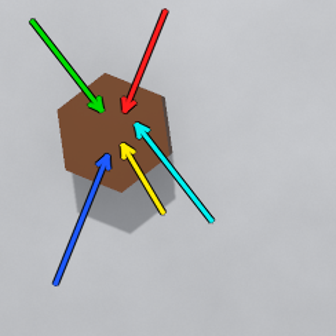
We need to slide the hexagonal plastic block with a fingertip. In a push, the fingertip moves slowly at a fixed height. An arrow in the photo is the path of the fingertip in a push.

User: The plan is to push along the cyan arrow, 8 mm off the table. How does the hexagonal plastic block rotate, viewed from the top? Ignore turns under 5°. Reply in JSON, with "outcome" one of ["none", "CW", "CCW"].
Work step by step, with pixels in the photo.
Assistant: The push goes from (211, 220) to (136, 124).
In the photo, it goes mostly up.
The center of mass is at (117, 132).
The push's line passes right of the center of mass.
Pushing up, right of the center of mass, turns it counterclockwise.
Answer: {"outcome": "CCW"}
